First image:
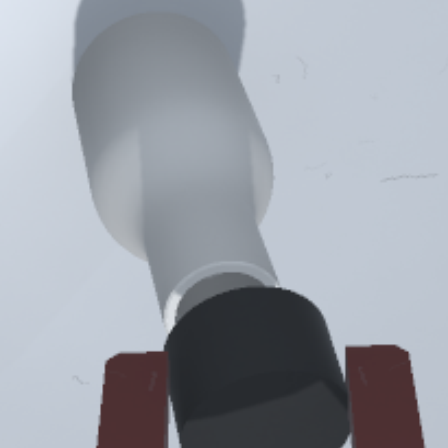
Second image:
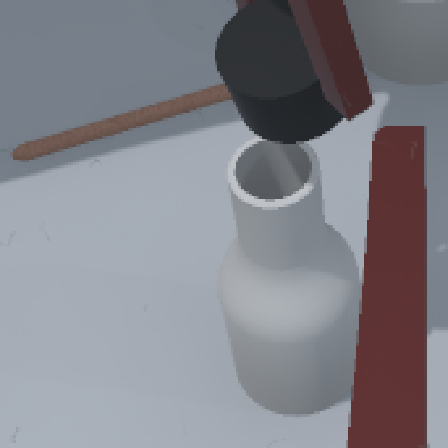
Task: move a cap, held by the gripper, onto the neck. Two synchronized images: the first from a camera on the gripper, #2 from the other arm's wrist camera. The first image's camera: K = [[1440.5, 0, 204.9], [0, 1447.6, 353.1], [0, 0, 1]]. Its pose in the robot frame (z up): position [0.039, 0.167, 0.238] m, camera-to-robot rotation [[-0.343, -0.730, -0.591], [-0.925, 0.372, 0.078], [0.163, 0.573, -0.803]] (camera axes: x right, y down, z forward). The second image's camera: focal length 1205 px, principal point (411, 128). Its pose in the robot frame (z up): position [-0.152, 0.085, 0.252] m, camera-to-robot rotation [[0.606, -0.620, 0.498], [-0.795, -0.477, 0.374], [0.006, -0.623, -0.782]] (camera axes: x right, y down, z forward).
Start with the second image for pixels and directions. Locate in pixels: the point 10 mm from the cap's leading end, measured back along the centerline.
(282, 57)

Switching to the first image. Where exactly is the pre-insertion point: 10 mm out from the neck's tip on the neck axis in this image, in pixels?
(239, 360)

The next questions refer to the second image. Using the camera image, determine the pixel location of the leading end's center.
(297, 92)

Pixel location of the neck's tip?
(273, 168)

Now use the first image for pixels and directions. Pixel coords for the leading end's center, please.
(245, 345)

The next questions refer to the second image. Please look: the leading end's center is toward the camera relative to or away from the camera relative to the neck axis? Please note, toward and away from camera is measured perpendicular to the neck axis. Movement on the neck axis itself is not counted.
away

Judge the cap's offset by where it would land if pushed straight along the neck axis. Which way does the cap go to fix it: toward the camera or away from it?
Toward the camera, 2.8 mm.

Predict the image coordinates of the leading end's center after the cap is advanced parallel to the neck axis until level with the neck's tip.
(303, 151)

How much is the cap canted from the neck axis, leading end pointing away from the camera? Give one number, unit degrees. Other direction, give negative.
5

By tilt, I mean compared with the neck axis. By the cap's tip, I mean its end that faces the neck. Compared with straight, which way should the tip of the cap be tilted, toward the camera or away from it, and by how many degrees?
Toward the camera, 5°

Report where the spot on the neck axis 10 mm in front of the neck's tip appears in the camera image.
(268, 132)

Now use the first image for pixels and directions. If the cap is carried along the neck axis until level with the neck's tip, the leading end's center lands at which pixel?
(222, 274)

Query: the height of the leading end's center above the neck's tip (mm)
15.7 mm

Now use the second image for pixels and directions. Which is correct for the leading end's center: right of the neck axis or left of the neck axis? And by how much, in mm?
right, 5.5 mm

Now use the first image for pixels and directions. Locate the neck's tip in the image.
(225, 315)

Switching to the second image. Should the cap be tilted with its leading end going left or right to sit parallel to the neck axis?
left

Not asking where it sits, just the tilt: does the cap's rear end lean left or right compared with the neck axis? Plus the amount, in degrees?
left, 10 degrees
